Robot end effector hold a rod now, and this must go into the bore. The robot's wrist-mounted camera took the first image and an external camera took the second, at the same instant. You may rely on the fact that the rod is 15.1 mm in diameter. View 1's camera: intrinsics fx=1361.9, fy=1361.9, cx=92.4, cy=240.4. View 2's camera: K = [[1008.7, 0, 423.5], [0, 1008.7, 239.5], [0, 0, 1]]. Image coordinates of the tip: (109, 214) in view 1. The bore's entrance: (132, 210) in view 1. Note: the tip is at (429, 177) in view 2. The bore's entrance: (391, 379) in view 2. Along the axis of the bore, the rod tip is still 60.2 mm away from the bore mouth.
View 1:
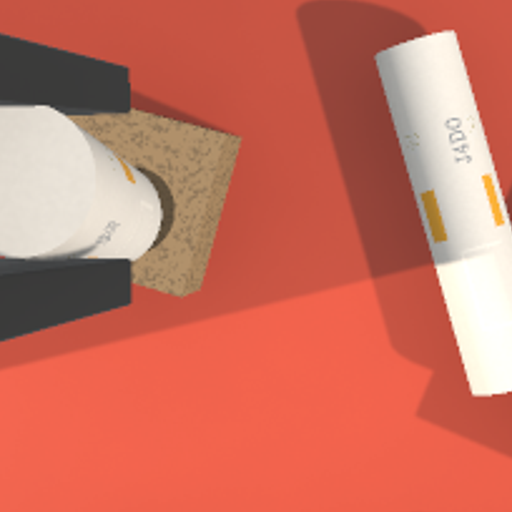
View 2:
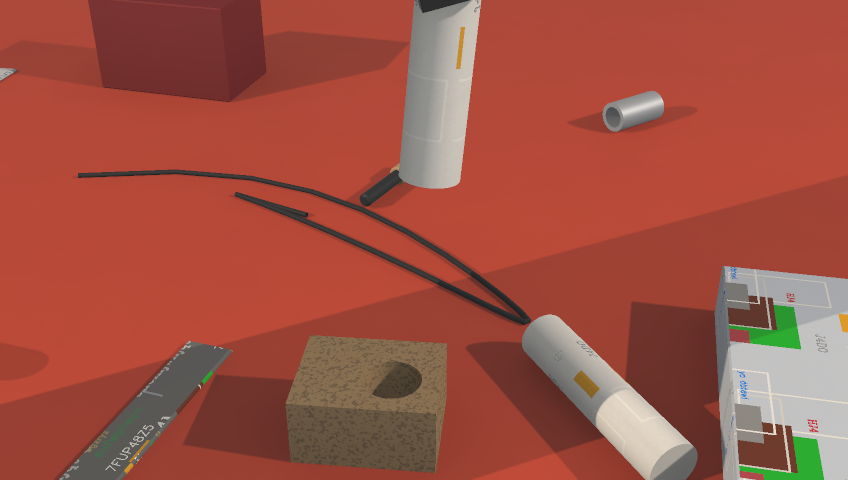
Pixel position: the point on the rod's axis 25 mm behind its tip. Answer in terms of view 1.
(82, 204)

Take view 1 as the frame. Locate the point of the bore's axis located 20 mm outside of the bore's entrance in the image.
(106, 212)

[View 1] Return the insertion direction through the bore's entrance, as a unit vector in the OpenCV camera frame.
[0.25, -0.04, 0.97]

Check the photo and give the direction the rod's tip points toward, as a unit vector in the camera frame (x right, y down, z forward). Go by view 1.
[0.14, 0.03, 0.99]

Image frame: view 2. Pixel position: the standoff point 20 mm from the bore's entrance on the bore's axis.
(390, 318)

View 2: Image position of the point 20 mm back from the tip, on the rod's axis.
(437, 98)

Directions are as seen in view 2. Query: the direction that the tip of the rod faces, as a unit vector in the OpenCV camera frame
[-0.09, 0.91, 0.41]

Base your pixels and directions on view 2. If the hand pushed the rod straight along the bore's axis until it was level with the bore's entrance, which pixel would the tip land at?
(429, 374)

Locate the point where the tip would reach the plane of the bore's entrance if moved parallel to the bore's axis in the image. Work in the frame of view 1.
(187, 207)

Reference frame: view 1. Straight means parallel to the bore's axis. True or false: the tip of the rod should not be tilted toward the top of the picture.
False

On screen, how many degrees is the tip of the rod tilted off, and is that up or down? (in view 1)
4°, down

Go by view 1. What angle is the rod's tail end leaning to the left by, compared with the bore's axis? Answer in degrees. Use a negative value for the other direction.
-6

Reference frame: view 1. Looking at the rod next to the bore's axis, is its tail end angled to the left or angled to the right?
Right

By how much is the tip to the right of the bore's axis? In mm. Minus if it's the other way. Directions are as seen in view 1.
+11

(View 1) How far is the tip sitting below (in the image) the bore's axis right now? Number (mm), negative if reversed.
-1

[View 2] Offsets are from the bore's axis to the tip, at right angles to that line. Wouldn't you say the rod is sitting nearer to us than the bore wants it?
No
